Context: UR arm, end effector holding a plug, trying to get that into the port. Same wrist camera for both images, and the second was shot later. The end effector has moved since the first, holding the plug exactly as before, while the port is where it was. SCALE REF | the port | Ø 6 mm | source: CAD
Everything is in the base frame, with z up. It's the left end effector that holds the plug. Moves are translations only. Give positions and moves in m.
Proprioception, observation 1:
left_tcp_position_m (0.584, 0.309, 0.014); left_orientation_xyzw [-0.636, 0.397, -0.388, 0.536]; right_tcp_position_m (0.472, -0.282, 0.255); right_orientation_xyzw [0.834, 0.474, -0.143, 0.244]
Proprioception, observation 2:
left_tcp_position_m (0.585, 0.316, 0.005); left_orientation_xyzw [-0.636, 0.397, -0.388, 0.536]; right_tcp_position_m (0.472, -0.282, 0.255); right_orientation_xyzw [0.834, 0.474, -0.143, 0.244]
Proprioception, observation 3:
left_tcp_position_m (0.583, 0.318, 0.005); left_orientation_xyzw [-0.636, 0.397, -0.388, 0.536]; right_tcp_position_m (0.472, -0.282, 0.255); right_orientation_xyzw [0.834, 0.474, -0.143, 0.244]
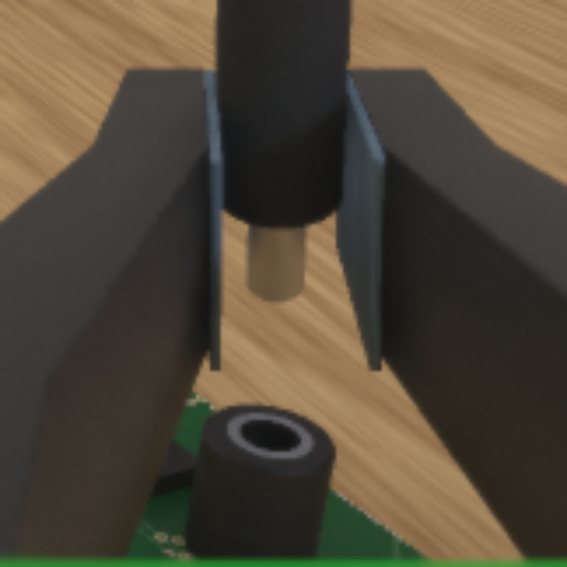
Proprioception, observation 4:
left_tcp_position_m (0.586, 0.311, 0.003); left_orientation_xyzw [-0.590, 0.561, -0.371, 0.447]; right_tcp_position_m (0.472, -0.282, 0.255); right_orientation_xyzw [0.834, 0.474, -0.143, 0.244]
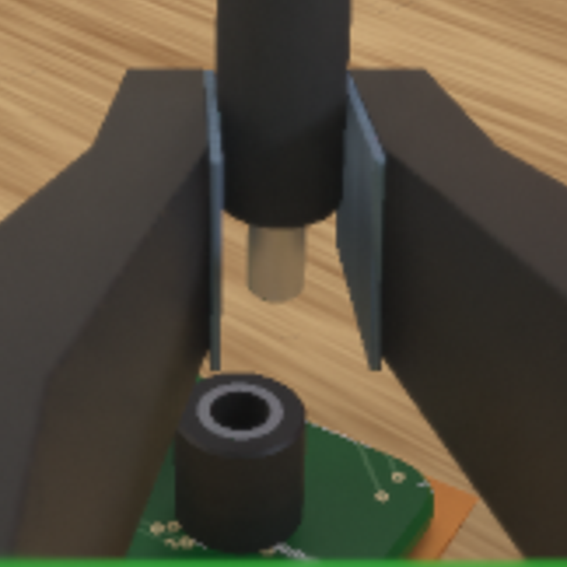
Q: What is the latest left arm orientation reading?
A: [-0.590, 0.561, -0.371, 0.447]
